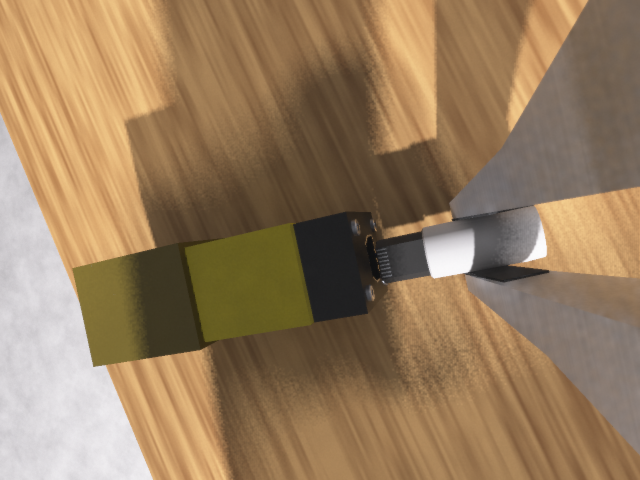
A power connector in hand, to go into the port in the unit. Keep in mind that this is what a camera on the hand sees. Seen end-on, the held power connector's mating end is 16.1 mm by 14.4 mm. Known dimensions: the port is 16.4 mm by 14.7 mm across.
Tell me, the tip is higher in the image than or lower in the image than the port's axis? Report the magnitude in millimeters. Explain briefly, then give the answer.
Tip at (381, 262), port at (372, 258)
Gap along the axis ≈ 2.4 mm
Pushed straight in, it lands at (375, 263)
Its miss has a component of 5.3 px toward the bottom of the picture
Scale that way ≈ 2.7 px/mm
Offset = 5.3 / 2.7 = 2.0 mm
So: lower, 2.0 mm
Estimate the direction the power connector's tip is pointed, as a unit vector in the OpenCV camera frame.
[-0.94, 0.21, 0.28]
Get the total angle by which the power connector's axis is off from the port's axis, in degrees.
0°
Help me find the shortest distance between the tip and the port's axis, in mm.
3.2 mm
